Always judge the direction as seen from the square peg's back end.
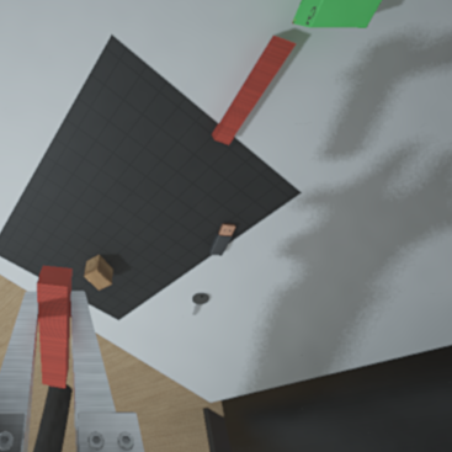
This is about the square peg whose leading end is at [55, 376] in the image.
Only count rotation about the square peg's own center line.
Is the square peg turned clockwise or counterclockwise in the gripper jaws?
Clockwise
